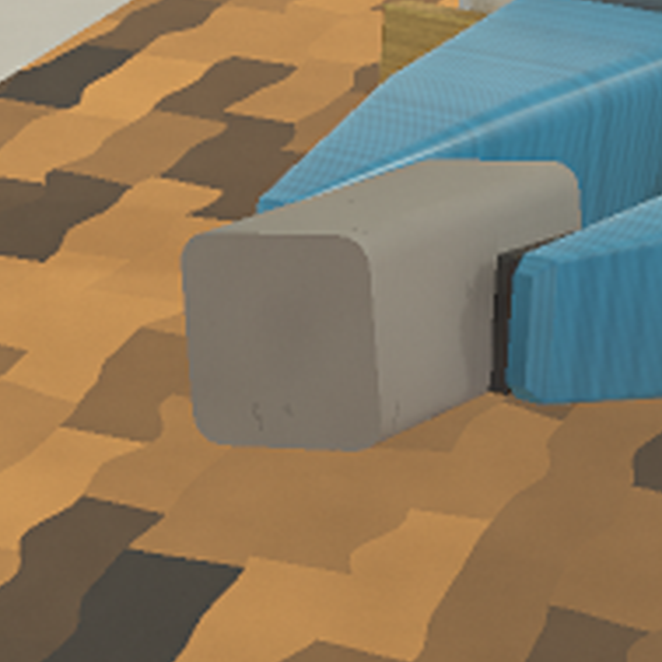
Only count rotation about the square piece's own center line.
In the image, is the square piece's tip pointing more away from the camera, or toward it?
toward

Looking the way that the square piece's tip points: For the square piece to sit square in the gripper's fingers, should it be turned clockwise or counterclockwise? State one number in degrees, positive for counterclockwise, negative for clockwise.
9
